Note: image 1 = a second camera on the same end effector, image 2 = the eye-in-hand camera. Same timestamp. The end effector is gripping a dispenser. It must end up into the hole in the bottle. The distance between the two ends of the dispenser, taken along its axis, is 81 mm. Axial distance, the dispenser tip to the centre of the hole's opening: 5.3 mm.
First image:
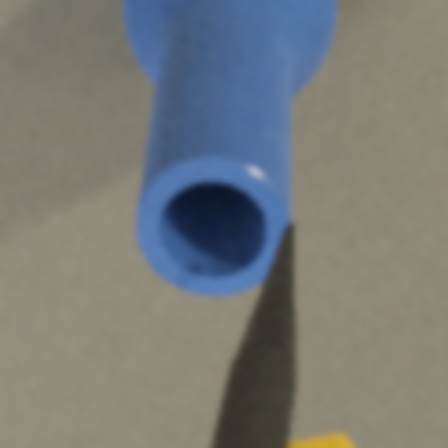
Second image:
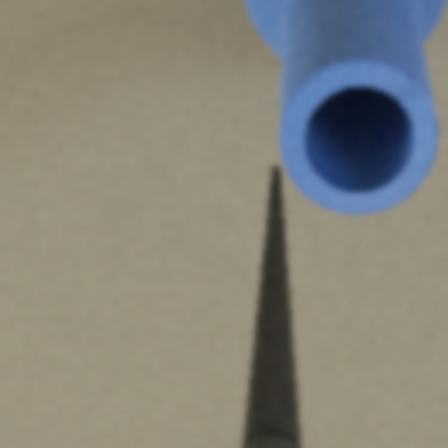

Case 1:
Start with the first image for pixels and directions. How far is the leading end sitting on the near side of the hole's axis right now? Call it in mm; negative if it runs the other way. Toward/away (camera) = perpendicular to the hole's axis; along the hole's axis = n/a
+3.8
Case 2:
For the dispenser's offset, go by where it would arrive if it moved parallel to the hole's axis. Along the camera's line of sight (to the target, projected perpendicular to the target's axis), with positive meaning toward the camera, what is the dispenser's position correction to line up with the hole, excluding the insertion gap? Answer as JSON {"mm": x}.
{"mm": -3.8}
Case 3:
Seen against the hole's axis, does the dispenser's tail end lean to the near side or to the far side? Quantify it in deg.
Near side, 12°
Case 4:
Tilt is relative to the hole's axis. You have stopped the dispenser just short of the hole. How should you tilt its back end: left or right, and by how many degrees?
Right, 4°
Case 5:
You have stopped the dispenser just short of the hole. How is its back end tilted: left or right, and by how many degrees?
Left, 4°
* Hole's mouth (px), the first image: (213, 230)
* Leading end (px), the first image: (289, 227)
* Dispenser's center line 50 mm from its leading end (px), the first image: (259, 395)
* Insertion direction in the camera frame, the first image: [0.00, -0.64, 0.77]
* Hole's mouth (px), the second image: (359, 140)
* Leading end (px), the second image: (276, 168)
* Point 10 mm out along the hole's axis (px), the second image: (361, 175)
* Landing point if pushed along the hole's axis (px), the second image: (276, 150)
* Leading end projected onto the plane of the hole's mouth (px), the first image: (289, 205)
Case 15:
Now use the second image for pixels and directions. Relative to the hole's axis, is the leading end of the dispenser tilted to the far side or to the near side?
Near side
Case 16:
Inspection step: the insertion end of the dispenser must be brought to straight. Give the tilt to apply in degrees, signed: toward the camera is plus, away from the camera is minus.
-13°
